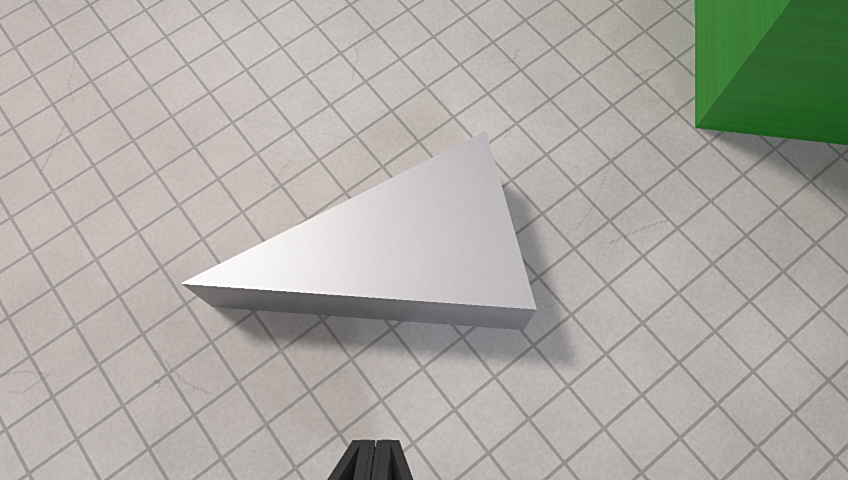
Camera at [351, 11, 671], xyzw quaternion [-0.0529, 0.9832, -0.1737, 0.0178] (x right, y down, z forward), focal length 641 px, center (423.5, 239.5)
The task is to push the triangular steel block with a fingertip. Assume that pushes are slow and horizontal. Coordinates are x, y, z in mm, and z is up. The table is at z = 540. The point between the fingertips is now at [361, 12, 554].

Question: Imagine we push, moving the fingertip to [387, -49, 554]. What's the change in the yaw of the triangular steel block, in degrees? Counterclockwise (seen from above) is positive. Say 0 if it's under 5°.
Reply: -54
